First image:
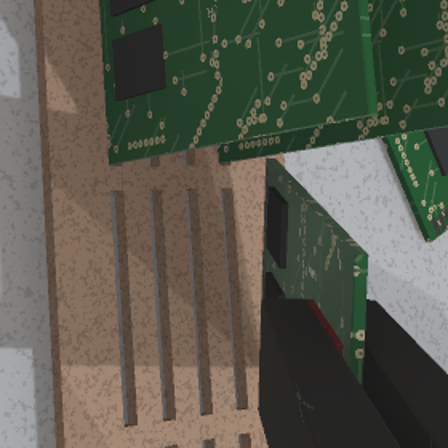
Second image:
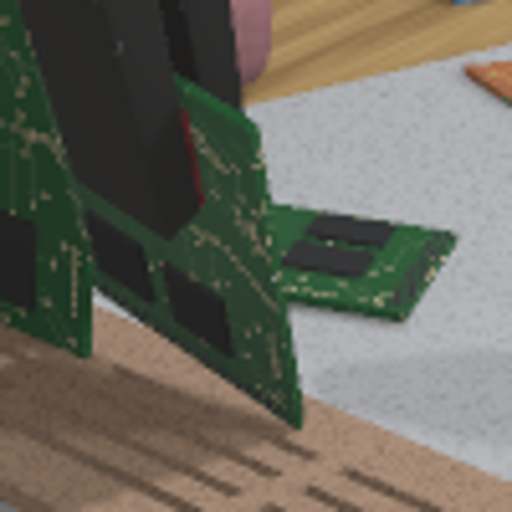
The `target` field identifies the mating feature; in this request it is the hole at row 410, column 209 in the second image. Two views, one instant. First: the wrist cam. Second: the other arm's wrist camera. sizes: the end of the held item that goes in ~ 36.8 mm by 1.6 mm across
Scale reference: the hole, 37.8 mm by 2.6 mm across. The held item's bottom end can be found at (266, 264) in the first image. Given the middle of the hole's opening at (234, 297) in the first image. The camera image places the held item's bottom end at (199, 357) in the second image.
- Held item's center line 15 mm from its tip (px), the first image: (281, 288)
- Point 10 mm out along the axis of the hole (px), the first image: (271, 297)
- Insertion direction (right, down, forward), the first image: [-0.50, 0.14, 0.85]
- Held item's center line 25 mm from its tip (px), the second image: (176, 253)
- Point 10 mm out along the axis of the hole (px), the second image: (213, 343)
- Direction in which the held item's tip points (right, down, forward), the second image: [0.15, 0.53, 0.83]
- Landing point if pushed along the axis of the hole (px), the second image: (197, 390)
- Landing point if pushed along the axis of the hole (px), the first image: (248, 264)
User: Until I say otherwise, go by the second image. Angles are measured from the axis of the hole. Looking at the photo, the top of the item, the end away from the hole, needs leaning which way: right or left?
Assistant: right
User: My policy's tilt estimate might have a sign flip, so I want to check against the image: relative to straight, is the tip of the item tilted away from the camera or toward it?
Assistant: The tip is tilted away from the camera.
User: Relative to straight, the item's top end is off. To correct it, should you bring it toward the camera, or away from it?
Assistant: away
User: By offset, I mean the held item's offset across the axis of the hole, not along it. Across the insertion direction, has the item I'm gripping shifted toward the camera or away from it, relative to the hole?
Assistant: It has shifted away from the camera.
